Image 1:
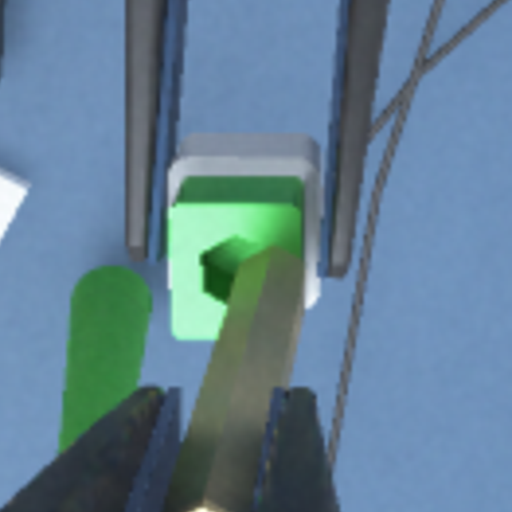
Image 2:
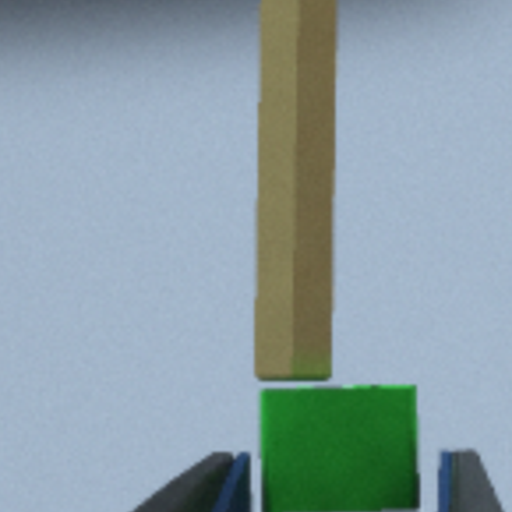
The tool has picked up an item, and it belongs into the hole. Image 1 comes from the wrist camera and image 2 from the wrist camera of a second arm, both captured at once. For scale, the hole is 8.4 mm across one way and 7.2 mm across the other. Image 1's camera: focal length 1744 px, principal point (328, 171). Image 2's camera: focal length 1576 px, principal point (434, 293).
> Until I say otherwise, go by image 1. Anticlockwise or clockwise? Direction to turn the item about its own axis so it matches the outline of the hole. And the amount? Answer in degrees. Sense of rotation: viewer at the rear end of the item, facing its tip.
0 deg
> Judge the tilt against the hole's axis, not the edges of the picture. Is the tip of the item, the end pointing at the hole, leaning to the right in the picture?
Yes
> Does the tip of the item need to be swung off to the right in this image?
No.
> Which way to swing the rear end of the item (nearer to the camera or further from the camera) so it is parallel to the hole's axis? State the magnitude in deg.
1 deg nearer
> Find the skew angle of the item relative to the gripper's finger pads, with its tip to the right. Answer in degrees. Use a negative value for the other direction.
2
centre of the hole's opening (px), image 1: (236, 272)
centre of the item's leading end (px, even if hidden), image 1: (274, 278)
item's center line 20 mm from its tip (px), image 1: (253, 357)
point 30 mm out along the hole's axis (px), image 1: (210, 393)
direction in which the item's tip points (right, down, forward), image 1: [0.06, -0.29, 0.95]
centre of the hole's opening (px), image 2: (338, 387)
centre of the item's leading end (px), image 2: (293, 381)
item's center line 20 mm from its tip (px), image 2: (297, 153)
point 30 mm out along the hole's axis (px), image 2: (328, 46)
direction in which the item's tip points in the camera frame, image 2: [-0.01, 1.00, -0.06]
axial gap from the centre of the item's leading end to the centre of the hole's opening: 0.6 mm
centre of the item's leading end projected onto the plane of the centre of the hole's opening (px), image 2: (293, 388)
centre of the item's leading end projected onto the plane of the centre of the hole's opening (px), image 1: (274, 276)
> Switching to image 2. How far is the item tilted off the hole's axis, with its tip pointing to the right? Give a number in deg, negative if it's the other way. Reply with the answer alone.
-2
